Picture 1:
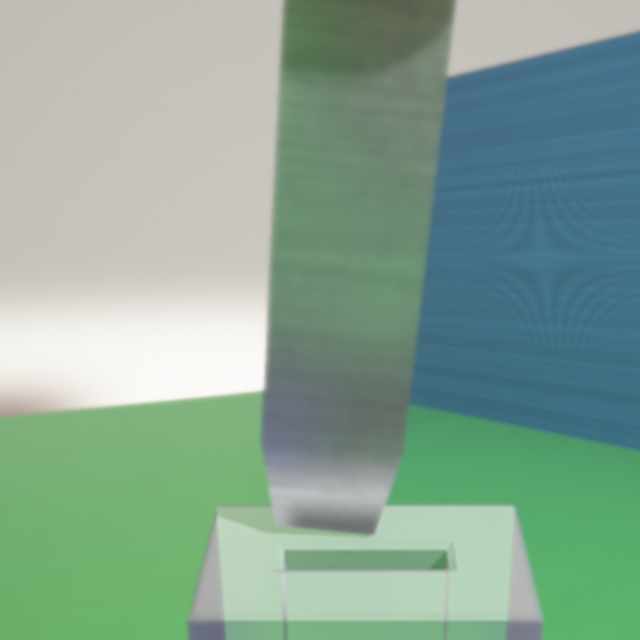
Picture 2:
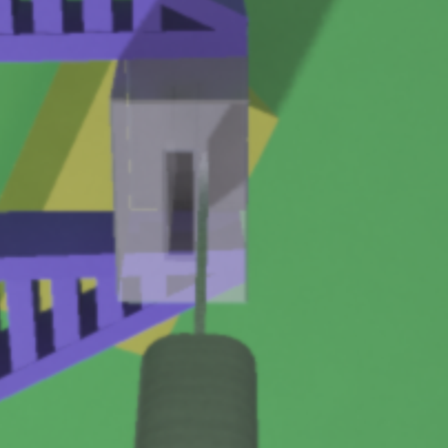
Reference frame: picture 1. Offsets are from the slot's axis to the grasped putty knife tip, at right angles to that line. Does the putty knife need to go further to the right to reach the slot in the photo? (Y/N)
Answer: Y
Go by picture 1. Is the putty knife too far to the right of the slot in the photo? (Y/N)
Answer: N
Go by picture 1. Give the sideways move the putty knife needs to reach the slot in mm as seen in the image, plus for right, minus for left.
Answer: +3.4 mm
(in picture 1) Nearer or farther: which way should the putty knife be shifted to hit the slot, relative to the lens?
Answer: Nearer
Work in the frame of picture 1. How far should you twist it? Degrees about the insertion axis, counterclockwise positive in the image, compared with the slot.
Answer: +2
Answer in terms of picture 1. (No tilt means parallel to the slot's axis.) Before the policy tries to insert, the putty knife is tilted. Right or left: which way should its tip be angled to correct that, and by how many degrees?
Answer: Right, 5 degrees
